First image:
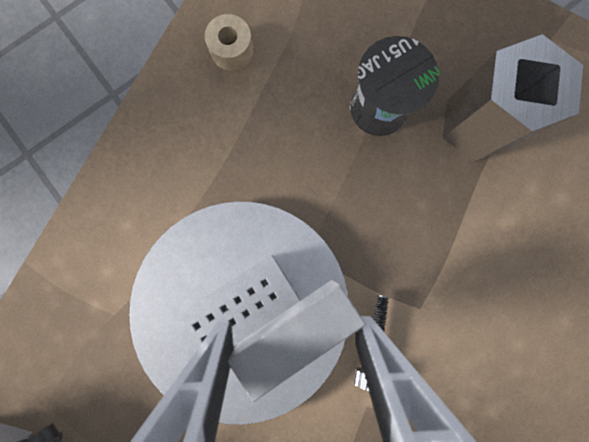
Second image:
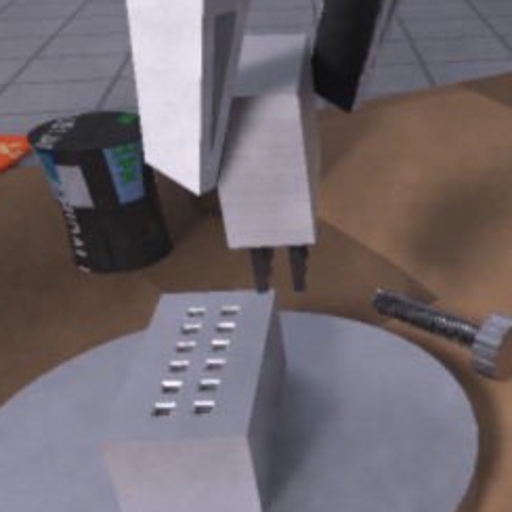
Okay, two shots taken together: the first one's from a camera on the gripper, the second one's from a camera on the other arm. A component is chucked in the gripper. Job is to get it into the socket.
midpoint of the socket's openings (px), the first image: (235, 311)
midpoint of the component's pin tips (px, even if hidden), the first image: (295, 323)
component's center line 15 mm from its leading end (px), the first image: (296, 333)
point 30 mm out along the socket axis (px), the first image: (217, 327)
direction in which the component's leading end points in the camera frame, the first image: [-0.02, 0.09, 1.00]
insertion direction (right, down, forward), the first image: [-0.02, 0.09, 1.00]
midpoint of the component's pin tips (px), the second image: (287, 249)
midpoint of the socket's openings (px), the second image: (199, 356)
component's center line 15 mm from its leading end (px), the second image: (273, 152)
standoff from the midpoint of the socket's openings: 8.8 mm
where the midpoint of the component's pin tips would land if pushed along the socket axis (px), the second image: (294, 301)
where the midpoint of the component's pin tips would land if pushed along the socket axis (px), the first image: (295, 318)
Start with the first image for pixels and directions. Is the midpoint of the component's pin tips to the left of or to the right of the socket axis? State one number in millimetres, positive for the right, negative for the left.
19.4
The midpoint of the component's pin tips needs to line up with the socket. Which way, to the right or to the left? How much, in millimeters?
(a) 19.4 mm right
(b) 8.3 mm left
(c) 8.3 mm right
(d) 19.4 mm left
d
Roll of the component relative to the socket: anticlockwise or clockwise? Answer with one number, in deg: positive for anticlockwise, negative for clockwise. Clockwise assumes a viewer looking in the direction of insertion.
1
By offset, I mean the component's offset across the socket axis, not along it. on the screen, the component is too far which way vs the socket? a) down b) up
a
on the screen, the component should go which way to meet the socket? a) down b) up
b
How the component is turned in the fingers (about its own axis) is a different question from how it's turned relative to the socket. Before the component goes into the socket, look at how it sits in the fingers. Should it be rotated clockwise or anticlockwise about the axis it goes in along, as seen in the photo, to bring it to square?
It should be rotated clockwise.
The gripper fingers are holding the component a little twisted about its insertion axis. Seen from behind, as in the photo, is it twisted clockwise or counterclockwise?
Counterclockwise
